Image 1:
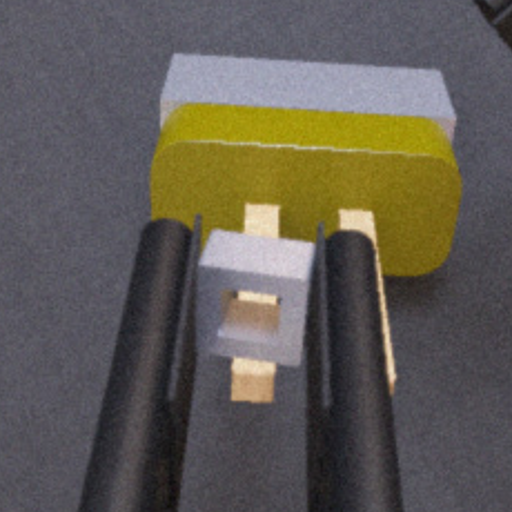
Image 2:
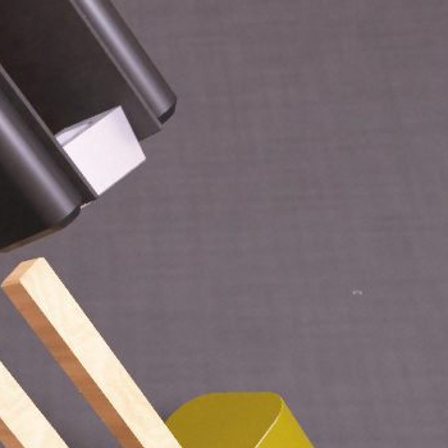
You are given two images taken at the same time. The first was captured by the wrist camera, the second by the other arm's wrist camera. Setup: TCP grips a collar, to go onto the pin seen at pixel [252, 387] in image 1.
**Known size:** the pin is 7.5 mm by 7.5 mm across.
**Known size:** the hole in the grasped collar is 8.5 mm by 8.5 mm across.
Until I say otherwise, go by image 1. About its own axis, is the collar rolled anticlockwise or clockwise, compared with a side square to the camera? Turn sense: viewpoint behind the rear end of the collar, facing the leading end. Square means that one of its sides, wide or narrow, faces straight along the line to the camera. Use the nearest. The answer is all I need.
Anticlockwise
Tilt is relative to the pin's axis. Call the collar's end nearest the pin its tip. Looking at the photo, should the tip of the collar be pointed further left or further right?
It should be pointed further left.
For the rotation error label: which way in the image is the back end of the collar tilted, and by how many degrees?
Left, 8°
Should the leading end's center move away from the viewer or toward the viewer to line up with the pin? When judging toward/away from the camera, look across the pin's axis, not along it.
Away
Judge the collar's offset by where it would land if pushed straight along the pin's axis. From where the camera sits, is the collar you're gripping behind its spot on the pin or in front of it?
In front
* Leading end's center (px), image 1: (261,279)
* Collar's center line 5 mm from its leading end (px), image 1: (255,298)
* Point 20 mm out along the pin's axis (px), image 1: (248,473)
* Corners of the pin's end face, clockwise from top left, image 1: (235,373), (271,375), (269,402), (234,400)
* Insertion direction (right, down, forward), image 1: [0.00, -0.54, 0.84]
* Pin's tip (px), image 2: (20,270)
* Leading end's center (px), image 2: (87,191)
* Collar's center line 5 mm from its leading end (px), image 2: (73,164)
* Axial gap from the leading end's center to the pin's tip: 11.6 mm
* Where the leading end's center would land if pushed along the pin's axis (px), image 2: (124,247)
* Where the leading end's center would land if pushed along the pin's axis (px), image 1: (263,236)
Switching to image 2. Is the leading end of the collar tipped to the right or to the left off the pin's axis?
Left
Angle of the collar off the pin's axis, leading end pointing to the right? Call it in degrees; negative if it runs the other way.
-7
